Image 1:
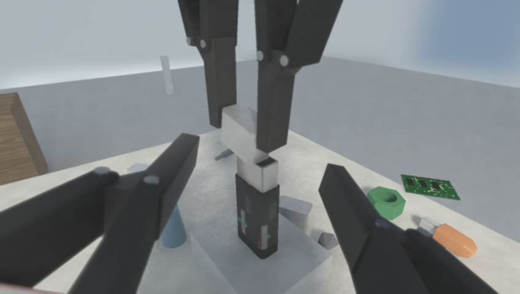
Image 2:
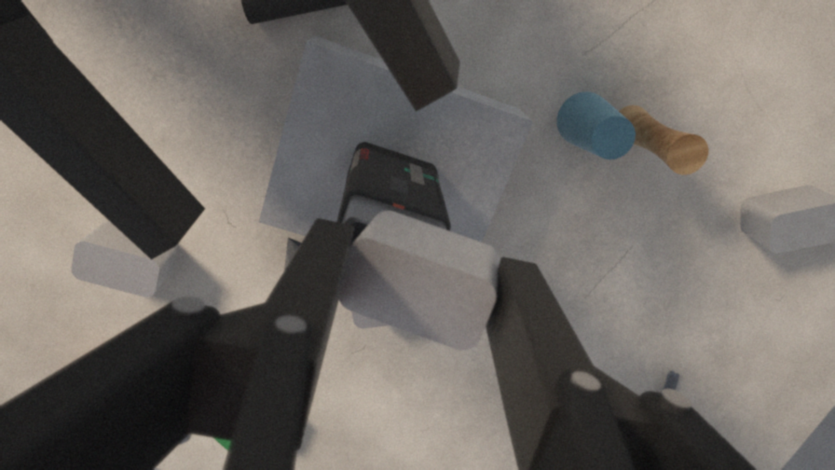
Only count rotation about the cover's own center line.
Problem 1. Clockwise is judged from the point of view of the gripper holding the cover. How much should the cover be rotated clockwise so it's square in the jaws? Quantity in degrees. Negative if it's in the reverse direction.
-4
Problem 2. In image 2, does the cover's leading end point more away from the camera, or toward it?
Away
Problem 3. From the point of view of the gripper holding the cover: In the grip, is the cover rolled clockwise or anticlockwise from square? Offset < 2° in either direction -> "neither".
Clockwise
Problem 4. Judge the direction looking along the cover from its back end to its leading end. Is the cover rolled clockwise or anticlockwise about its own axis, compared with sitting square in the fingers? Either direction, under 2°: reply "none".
Clockwise
